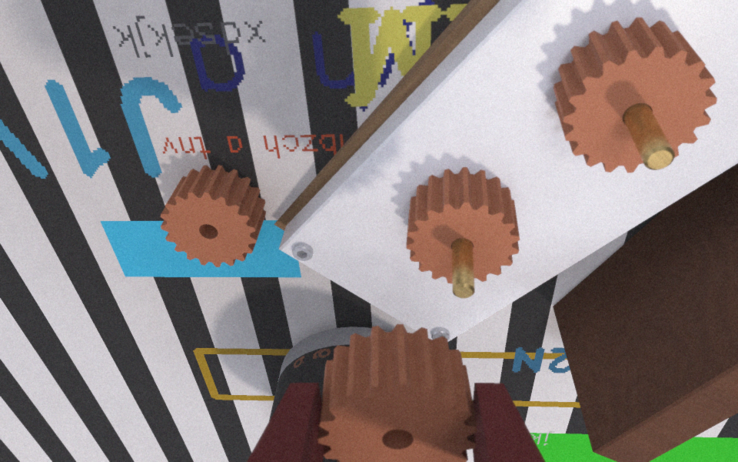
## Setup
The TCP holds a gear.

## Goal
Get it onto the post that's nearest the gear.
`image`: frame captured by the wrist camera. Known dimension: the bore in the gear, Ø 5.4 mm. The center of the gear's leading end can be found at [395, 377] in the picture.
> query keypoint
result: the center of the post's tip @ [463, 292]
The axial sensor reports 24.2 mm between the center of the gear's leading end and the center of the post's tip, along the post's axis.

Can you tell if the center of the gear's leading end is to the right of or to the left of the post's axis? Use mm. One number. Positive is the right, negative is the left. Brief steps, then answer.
Leading end at [395, 377], post at [463, 292]
Gap along the axis ≈ 24.2 mm
Pushed straight on, it lands at [402, 285]
Its miss has a component of 61.0 px to the left
Scale that way ≈ 4.45 px/mm
Offset = 61.0 / 4.45 = 13.7 mm
So: -13.7
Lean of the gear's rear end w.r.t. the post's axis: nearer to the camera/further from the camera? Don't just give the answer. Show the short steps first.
If it were straight, the gear would be seen about 57° from end-on
It's seen about 48° from end-on
Its rear end leans 57 - 48 = 9° nearer to the camera, so its leading end points further from the camera
So: Nearer
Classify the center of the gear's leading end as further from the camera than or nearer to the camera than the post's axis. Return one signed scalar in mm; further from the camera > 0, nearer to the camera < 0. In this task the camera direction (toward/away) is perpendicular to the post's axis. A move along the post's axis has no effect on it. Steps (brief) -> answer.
Leading end at [395, 377], post at [463, 292]
Gap along the axis ≈ 24.2 mm
Pushed straight on, it lands at [402, 285]
Its miss has a component of 5.2 px nearer to the camera
Scale that way ≈ 2.99 px/mm
Offset = 5.2 / 2.99 = 1.7 mm
So: -1.7
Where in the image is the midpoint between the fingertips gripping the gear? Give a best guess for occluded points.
[396, 403]
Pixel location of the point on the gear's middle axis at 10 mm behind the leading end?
[396, 420]
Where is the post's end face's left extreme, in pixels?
[454, 292]
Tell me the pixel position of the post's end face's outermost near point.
[464, 286]
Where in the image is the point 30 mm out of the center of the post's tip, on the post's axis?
[467, 413]
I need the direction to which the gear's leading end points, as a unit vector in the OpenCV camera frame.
[0.01, -0.54, 0.84]
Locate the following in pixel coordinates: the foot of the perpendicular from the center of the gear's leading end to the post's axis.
[466, 386]
